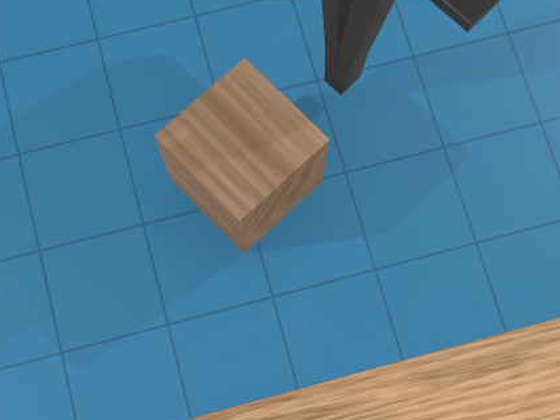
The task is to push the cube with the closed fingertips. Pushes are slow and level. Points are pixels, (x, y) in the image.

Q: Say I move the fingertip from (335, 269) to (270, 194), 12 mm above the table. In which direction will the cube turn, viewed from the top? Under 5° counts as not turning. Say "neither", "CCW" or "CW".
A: neither
